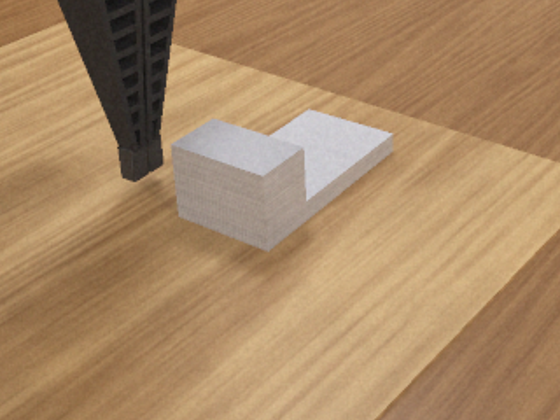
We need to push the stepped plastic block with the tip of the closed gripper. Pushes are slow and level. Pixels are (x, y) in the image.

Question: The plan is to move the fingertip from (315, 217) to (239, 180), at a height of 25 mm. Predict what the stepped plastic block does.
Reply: It slides, and turns clockwise by about 15° (seen from above).

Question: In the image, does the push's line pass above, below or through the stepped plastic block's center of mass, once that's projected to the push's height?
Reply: Below it

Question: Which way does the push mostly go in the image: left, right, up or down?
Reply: left
